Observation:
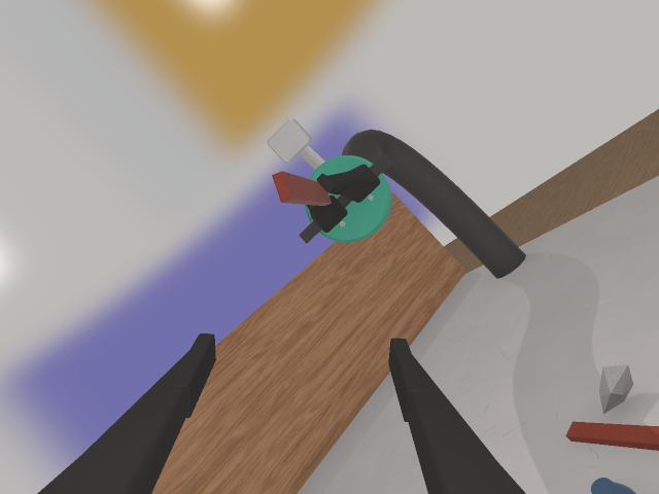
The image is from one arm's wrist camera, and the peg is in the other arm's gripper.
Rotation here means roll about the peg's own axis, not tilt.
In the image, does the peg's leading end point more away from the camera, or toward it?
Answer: toward
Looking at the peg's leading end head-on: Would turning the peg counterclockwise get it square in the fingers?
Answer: yes
